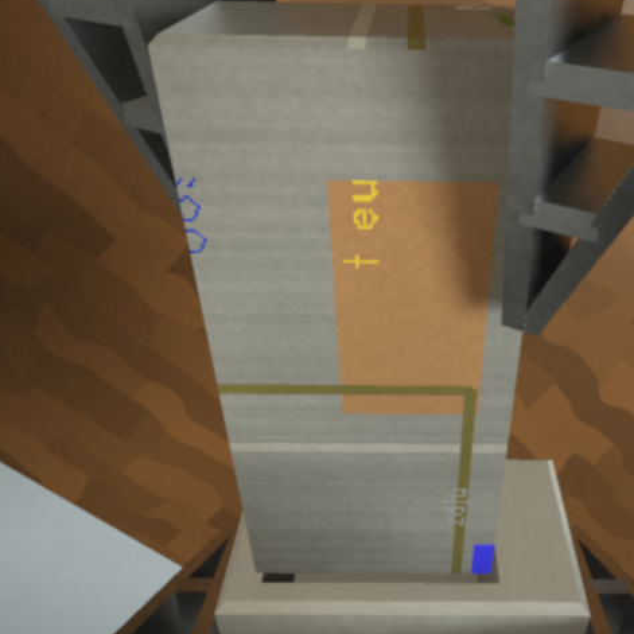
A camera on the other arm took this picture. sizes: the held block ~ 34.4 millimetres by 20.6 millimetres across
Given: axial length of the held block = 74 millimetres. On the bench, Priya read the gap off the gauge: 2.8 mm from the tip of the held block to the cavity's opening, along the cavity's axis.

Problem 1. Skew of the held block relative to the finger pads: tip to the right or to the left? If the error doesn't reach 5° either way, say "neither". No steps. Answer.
neither
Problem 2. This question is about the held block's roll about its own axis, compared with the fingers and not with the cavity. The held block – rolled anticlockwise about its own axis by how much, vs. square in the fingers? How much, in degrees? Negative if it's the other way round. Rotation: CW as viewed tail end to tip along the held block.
29
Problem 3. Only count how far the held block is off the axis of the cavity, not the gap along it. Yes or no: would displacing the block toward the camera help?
No
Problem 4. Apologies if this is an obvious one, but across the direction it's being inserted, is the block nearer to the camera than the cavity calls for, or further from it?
nearer
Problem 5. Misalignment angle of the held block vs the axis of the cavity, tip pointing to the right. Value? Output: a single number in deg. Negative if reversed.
0
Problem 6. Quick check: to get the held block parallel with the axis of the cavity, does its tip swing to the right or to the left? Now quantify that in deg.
0°
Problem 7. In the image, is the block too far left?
Yes
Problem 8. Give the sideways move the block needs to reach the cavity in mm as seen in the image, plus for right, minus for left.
+1.1 mm
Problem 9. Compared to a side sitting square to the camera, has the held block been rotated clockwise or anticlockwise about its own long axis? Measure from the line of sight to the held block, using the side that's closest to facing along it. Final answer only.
Clockwise
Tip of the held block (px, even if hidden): [376, 518]
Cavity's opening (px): [383, 521]
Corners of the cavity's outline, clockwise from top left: [285, 470], [485, 471], [499, 583], [261, 582]
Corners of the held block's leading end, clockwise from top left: [284, 472], [473, 474], [484, 572], [263, 571]
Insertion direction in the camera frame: [-0.02, 0.84, 0.55]
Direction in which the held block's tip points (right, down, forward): [-0.02, 0.84, 0.55]
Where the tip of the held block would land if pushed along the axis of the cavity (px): [377, 529]
